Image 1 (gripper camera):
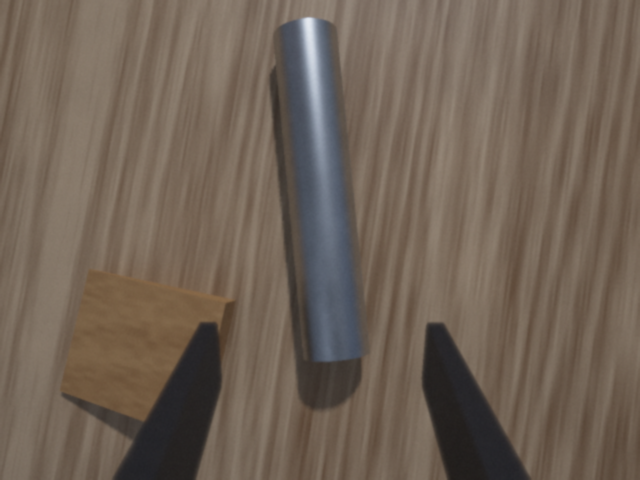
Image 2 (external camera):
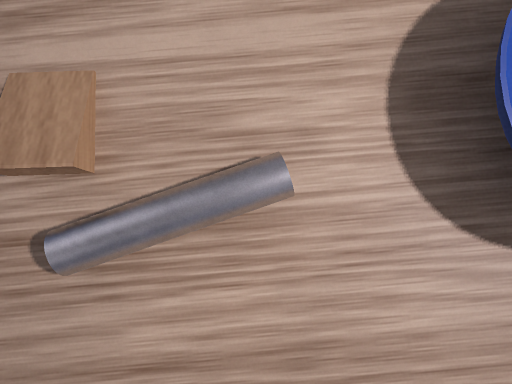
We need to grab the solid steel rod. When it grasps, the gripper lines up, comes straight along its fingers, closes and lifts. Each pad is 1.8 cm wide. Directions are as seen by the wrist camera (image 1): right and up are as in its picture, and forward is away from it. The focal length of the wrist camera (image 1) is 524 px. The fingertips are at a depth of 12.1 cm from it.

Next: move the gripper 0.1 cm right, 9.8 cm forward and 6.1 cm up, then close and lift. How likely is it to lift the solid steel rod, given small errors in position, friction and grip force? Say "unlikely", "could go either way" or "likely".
could go either way

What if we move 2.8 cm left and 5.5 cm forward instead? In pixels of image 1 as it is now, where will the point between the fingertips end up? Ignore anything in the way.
(238, 317)

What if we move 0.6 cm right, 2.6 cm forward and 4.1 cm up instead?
(344, 185)

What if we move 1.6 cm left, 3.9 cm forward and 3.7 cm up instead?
(269, 202)
